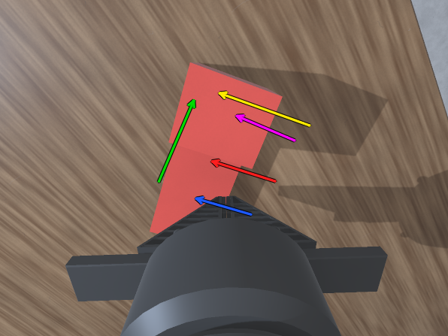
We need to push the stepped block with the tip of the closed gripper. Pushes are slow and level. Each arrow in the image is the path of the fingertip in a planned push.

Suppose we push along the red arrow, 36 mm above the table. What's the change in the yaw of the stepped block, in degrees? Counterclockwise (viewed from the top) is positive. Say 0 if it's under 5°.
0
